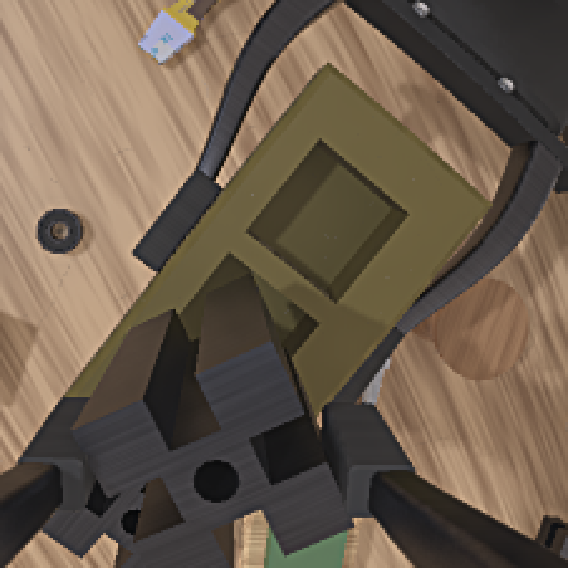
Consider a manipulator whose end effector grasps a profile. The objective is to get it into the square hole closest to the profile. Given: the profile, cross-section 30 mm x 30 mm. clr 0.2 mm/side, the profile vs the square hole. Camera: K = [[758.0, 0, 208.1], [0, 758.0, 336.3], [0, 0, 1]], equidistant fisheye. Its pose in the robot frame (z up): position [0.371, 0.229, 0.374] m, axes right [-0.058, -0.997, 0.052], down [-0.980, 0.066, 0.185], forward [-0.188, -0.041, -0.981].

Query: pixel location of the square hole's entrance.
(238, 333)

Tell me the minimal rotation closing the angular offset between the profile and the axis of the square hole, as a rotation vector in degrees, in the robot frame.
[1, -2, 0]

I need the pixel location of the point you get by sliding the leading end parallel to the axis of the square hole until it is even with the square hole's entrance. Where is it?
(218, 331)

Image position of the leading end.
(218, 359)

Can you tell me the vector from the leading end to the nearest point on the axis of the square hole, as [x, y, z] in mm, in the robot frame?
[-0.7, -5.3, 0.3]

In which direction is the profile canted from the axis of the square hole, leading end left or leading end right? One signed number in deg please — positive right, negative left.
1

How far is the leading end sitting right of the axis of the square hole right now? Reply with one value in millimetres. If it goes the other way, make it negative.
-5

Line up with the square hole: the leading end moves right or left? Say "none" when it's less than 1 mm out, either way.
Right

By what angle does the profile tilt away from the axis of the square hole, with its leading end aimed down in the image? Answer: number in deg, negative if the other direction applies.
2

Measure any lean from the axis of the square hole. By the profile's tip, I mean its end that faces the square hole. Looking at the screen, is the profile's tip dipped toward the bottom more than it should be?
Yes

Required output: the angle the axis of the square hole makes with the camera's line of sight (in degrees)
14

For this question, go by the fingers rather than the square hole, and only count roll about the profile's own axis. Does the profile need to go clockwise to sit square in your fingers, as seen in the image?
Yes

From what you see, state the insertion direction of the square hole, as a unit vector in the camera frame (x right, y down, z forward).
[0.01, -0.24, 0.97]

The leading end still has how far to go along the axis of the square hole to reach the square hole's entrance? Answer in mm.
Unclear when looking along the axis: roughly 9 to 30 mm. A look from the side would settle it.

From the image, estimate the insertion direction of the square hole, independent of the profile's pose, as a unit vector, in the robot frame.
[0.05, -0.06, -1.00]

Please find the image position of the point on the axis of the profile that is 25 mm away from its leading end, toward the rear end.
(218, 390)

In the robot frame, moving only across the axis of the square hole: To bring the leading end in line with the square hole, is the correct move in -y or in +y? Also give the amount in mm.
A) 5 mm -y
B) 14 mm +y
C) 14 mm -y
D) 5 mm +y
A

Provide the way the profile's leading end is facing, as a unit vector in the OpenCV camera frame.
[0.02, -0.21, 0.98]

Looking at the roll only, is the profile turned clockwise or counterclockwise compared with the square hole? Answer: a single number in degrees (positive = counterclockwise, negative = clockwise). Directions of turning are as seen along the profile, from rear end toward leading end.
-27

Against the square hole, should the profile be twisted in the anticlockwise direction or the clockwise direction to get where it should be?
anticlockwise

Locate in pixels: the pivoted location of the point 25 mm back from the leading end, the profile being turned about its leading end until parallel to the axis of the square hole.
(219, 394)
